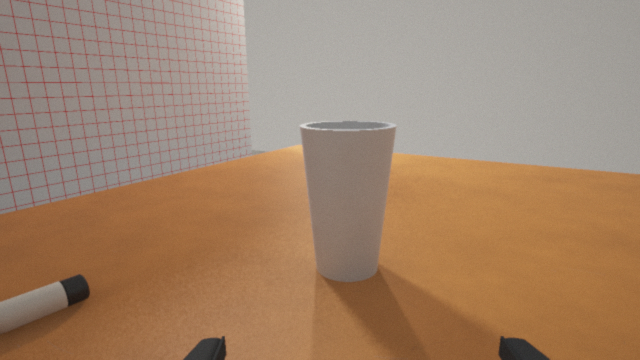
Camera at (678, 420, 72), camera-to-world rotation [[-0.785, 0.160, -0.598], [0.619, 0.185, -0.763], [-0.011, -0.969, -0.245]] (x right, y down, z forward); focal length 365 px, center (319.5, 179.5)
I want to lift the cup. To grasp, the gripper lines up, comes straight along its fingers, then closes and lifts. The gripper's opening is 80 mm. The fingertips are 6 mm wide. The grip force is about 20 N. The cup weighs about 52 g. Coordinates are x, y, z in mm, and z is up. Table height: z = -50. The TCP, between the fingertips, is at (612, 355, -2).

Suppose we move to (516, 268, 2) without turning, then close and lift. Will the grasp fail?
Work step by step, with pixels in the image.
Open fingertips: (310, 201) and (437, 201)
Their height above the table: 52 mm
Way in: clear.
The fingers overlap it by 12 mm from their tips.
They meet a corner or a slope.
That's too steep for friction to hold.
Answer: Yes.
